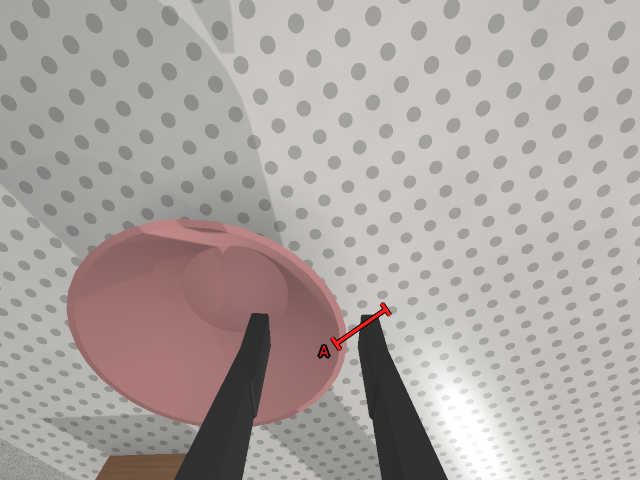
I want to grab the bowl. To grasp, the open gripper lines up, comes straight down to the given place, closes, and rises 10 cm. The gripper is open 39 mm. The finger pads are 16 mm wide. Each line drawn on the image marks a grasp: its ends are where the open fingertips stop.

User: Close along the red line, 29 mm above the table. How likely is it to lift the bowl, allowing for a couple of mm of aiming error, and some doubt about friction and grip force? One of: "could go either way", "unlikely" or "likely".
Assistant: unlikely
